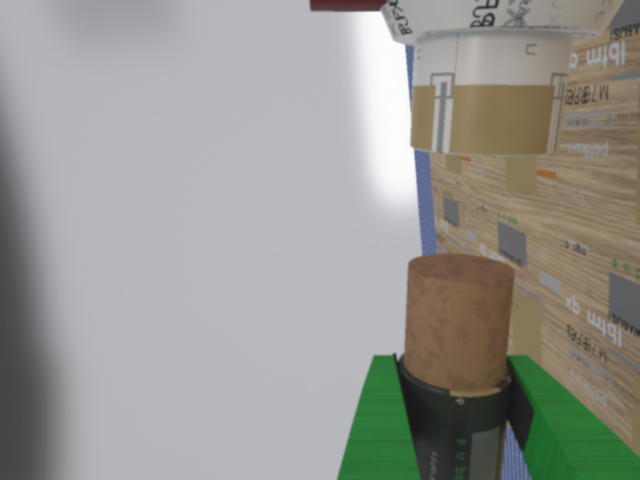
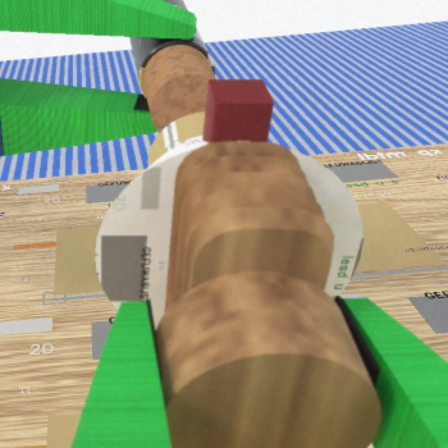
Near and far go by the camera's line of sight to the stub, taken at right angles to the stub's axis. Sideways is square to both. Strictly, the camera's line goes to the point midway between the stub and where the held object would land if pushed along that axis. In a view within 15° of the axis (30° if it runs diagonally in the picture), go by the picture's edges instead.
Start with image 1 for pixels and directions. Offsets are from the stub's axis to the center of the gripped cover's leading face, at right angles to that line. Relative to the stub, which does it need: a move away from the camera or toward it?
toward

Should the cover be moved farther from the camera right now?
No

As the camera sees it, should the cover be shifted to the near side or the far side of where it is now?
the near side

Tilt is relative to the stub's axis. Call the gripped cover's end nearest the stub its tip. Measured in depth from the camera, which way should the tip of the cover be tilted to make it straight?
Toward the camera

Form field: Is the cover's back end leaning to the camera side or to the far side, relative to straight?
The back end leans 2° to the camera side.

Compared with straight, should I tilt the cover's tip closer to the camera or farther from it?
Closer to the camera.

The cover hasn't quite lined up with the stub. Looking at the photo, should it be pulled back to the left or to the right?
It should be pulled back to the left.

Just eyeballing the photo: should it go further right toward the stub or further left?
It should go further left.
